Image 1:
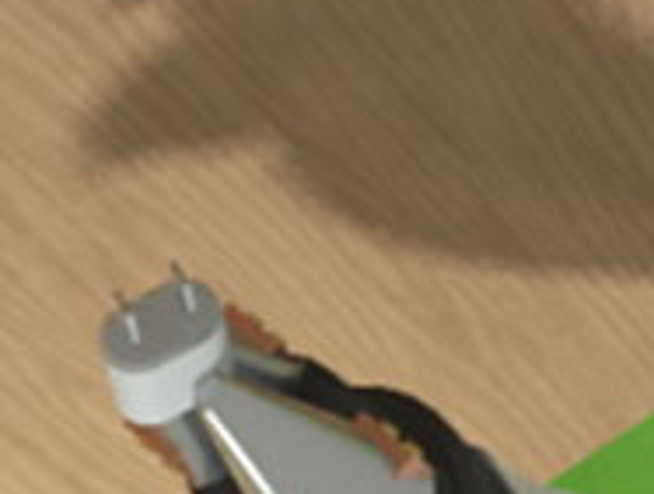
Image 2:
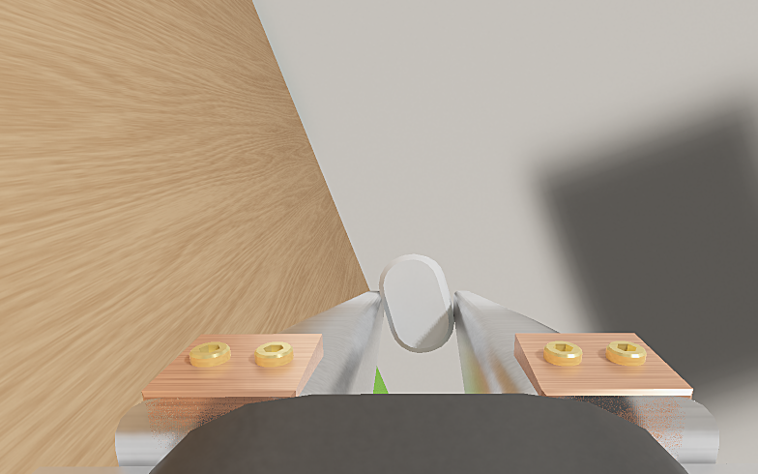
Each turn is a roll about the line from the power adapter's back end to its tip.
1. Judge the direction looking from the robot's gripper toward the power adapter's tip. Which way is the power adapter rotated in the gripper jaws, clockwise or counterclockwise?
counterclockwise

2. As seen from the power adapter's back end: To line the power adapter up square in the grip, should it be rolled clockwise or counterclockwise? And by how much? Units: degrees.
clockwise, 16 deg
